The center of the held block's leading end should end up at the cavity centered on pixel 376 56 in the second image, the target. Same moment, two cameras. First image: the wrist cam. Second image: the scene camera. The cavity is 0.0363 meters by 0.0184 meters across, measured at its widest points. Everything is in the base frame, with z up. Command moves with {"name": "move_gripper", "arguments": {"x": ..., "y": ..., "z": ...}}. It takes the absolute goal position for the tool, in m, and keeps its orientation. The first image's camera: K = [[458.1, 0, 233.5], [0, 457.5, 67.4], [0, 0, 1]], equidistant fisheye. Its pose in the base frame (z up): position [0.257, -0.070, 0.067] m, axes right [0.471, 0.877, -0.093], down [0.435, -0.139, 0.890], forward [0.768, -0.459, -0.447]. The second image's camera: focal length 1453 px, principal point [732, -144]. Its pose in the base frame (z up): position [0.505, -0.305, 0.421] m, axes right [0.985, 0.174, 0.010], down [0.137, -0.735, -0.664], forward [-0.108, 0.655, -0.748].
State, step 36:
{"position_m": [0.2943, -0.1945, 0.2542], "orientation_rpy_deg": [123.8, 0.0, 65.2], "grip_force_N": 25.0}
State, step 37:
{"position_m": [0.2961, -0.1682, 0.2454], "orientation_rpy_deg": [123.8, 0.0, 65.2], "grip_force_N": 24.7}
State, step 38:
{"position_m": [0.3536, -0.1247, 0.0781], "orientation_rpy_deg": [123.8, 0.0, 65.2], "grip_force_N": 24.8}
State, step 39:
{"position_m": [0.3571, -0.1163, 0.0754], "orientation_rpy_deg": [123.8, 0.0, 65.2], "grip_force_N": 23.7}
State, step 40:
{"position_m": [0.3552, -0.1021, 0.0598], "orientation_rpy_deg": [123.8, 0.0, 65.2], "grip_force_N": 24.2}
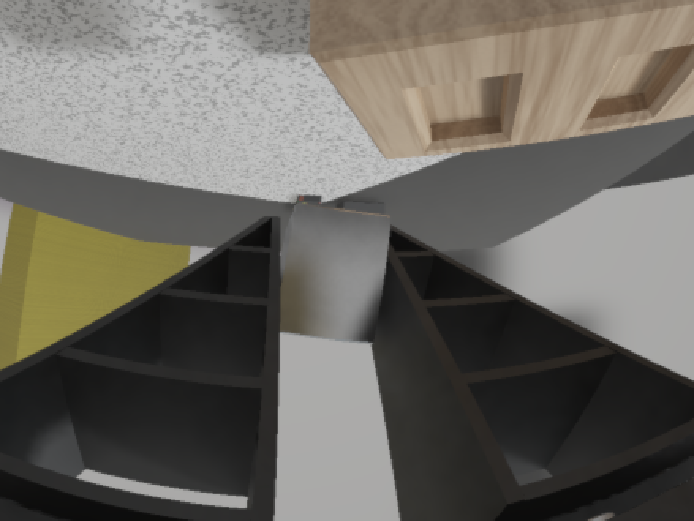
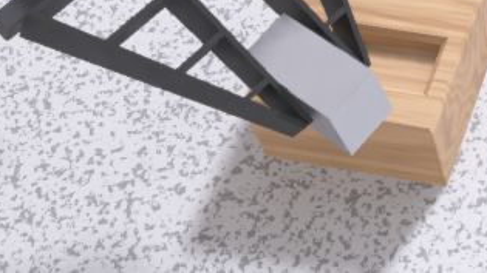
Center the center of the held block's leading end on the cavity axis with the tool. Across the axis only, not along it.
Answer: {"name": "move_gripper", "arguments": {"x": 0.3553, "y": -0.0719, "z": 0.0598}}
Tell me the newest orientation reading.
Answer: [123.8, 0.0, 65.2]
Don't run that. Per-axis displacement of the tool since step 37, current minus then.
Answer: [0.0591, 0.0661, -0.1856]
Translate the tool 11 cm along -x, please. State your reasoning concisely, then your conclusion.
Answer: Now at [0.3552, -0.1021, 0.0598]
Move by [-0.1100, 0.0000, 0.0000]
x: 0.3552 - 0.1100 = 0.2452
y: -0.1021 + 0.0000 = -0.1021
z: 0.0598 + 0.0000 = 0.0598
=> {"name": "move_gripper", "arguments": {"x": 0.2452, "y": -0.1021, "z": 0.0598}}
